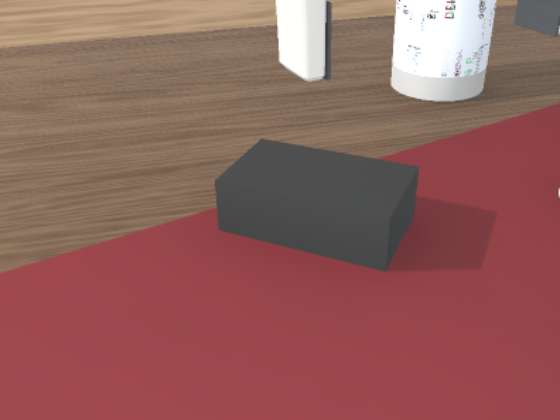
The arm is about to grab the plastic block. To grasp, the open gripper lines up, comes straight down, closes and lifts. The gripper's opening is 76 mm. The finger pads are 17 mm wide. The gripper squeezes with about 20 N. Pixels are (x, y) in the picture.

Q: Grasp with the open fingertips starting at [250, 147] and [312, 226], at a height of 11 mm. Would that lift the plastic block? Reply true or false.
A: false
